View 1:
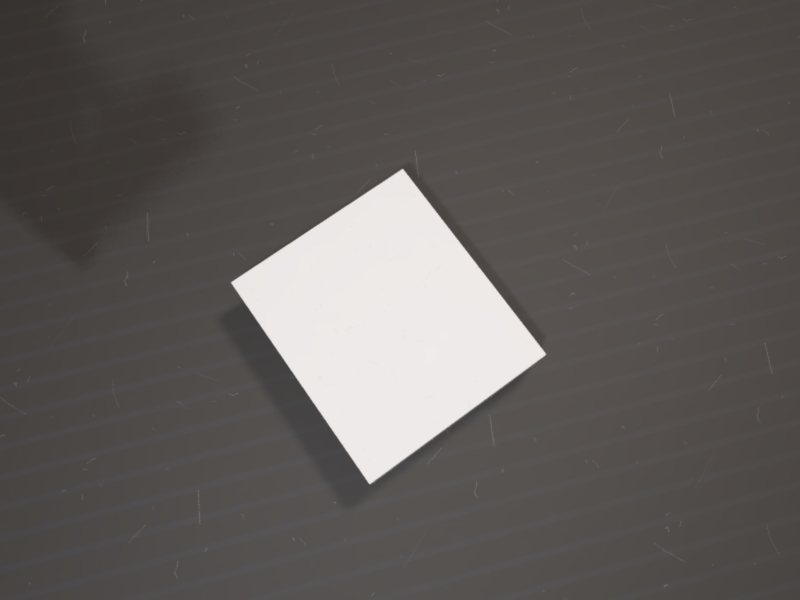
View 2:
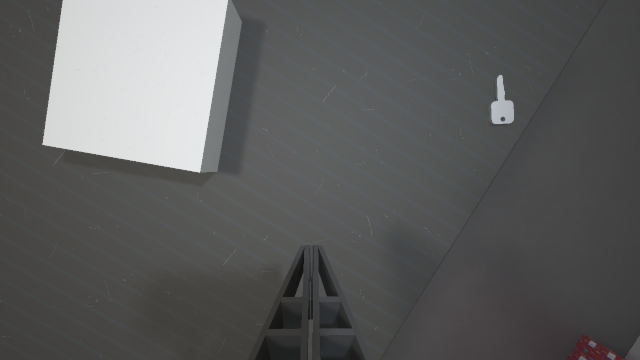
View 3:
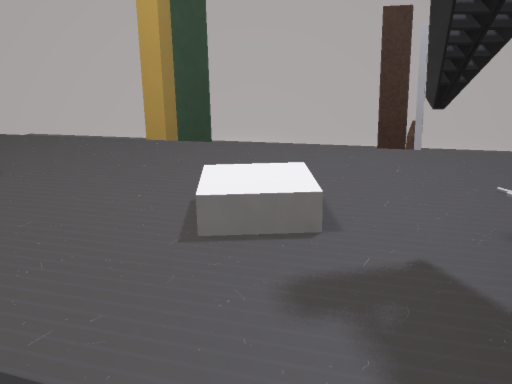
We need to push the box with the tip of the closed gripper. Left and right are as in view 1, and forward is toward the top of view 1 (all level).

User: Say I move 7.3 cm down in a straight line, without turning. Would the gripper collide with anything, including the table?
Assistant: No.
